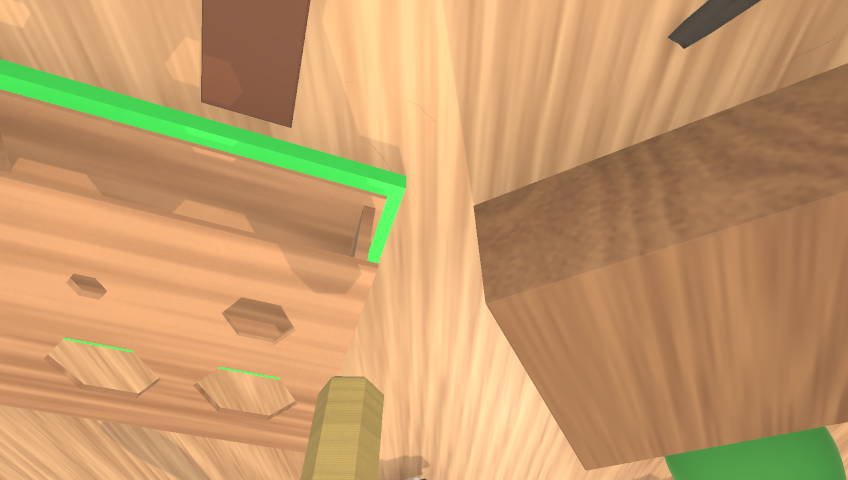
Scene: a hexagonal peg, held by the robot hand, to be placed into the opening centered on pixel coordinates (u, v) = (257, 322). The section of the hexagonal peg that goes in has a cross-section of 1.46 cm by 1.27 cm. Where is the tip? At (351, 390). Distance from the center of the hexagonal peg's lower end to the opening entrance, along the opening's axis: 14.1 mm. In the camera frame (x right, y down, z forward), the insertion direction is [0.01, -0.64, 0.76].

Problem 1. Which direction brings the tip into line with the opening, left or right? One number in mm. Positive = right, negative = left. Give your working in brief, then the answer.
Tip at (351, 390), opening at (257, 322)
Gap along the axis ≈ 14.1 mm
Pushed straight in, it lands at (359, 339)
Its miss has a component of 102.6 px right
Scale that way ≈ 4.21 px/mm
Offset = 102.6 / 4.21 = 24.4 mm
Answer: -24.4
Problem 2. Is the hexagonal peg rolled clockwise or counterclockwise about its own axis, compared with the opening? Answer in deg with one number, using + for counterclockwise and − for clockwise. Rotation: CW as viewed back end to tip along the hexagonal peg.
+17
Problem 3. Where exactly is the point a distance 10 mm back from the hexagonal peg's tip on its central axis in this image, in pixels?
(345, 433)
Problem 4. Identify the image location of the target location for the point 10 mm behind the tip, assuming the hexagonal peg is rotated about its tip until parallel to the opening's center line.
(345, 434)
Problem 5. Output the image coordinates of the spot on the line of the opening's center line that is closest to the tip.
(238, 374)
